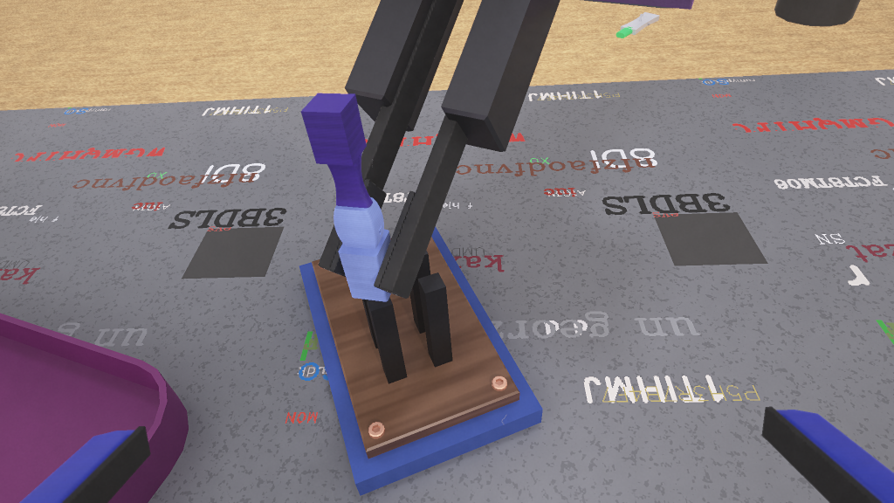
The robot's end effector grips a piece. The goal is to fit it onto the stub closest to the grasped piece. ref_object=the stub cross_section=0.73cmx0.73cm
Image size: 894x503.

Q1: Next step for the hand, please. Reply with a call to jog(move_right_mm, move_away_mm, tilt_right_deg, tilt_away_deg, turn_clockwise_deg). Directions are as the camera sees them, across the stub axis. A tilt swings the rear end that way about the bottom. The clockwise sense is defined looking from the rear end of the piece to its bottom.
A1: jog(0.0, 0.0, 1, -2, -35)

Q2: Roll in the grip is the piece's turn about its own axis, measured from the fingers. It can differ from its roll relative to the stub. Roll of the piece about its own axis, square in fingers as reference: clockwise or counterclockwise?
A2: Counterclockwise

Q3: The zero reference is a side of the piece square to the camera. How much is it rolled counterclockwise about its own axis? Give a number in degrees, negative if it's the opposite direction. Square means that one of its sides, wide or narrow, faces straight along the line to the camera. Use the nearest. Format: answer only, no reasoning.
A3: -30

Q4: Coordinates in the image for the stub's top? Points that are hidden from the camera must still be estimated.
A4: (378, 299)

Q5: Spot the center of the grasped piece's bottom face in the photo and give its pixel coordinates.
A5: (375, 286)

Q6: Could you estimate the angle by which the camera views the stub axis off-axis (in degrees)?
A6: 43°

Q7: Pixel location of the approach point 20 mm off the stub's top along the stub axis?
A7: (368, 254)

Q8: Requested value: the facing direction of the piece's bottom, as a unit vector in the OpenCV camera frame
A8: [0.09, 0.74, 0.66]

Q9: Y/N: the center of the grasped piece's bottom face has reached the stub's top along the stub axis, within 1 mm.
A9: No

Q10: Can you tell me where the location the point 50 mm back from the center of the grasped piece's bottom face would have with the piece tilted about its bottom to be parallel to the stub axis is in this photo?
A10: (345, 149)

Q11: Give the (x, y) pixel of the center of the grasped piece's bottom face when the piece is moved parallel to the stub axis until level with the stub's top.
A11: (378, 299)
